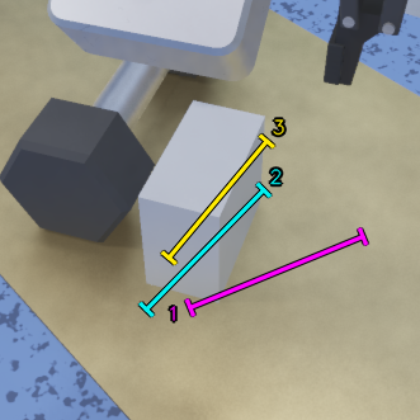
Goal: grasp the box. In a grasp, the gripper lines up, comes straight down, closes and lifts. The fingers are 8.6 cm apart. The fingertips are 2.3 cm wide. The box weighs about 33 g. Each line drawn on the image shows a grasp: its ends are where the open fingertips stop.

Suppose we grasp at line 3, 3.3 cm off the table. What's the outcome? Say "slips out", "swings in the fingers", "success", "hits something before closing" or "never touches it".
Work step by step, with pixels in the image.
Open fingertips: (168, 257) and (266, 141)
Way in: clear.
The fingers overlap it by 2.4 cm from their tips.
Width at the pads: 7.0 cm
Once gripped, the pads press on it about 5° from head-on.
Weight: about 33 g
Center of mass: (205, 199), 0.8 cm horizontally from the middle of where it's gripped
The pads can hold that.
Answer: success
